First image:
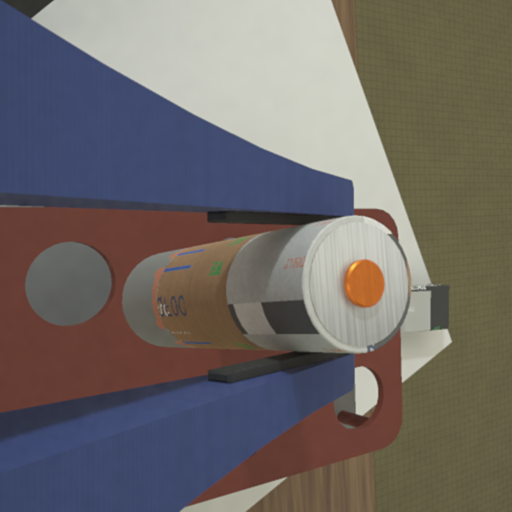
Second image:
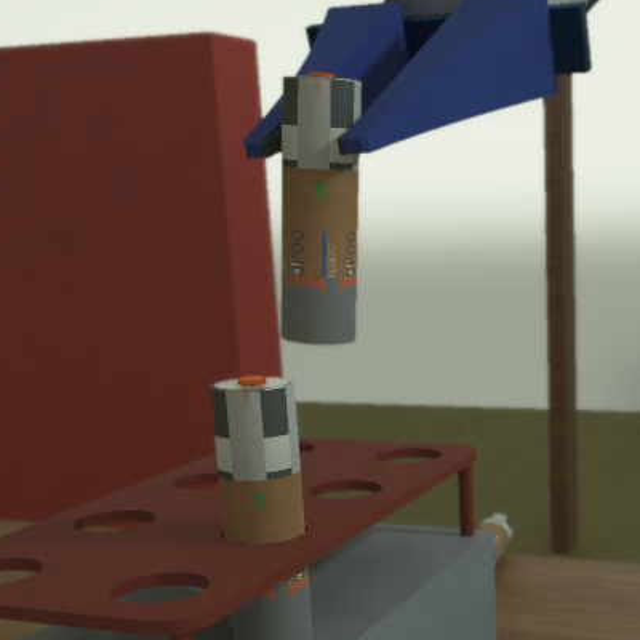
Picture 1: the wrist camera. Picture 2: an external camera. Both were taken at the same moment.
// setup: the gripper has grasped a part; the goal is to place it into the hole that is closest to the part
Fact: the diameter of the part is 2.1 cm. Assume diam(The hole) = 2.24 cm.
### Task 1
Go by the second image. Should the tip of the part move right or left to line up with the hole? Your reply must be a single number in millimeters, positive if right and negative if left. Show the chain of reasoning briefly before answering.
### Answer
Tip at (318, 339), hole at (344, 489)
Gap along the axis ≈ 45.4 mm
Pushed straight in, it lands at (329, 493)
Its miss has a component of 16.0 px left
Scale that way ≈ 3.4 px/mm
Offset = 16.0 / 3.4 = 4.7 mm
Answer: 4.7

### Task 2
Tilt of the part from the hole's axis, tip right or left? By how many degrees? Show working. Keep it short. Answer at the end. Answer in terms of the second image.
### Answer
Tip at (318, 339)
50 mm back along its center line: (320, 156)
If it were straight, that would be at (305, 156)
The difference has a component of 15.0 px right
At about 3.7 px/mm, that's 15.0 / 3.7 = 4.1 mm
Its tail end leans asin(4.1 / 50) = 5° that way, so its tip points left
Answer: 5° left

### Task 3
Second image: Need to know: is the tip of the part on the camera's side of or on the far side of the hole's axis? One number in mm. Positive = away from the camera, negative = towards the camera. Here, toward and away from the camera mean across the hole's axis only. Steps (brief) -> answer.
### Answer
The second image: tip at (318, 339), hole at (344, 489)
The first image: tip at (169, 299), hole at (72, 284)
Let g be the gap along the axis, d the offset away from the second image's camera, and s the offset to the right in the second image
s ≈ -4.7 mm
In the second image it looks 43.0 mm out along the axis: 0.97 g + 0.24 d = 43.0
In the first image it looks 19.8 mm out along the axis: 0.3 g - 0.74 d - 0.61 s = 19.8
Solving: g = 45.4 mm, d = -4.5 mm
Answer: -4.5

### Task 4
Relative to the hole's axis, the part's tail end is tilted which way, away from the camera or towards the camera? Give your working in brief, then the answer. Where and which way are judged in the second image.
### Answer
If it were straight, the part would be seen about 83° from end-on
It's seen about 81° from end-on
Its tail end leans 83 - 81 = 2° towards the camera, so its tip points away from the camera
Answer: towards

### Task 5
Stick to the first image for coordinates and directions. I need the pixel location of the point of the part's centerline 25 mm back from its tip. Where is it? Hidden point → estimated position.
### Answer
(222, 295)

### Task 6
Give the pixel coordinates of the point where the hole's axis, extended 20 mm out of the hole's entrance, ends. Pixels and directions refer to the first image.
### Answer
(99, 287)

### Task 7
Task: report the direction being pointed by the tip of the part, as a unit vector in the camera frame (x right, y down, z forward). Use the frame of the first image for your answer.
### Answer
[-0.68, 0.09, 0.73]

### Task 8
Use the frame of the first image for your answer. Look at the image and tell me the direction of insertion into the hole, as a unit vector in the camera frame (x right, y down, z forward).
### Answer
[-0.69, 0.00, 0.73]

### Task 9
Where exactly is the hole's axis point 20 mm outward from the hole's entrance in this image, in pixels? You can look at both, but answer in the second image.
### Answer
(340, 423)

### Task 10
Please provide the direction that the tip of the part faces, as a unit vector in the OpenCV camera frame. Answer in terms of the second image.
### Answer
[-0.06, 0.95, 0.30]

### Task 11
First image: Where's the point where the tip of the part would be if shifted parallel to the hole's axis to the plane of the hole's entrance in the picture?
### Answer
(97, 289)

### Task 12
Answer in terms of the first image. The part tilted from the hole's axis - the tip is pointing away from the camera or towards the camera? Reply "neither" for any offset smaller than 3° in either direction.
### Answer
neither

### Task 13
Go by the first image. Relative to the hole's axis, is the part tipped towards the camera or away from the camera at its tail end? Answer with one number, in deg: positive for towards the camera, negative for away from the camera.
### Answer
1
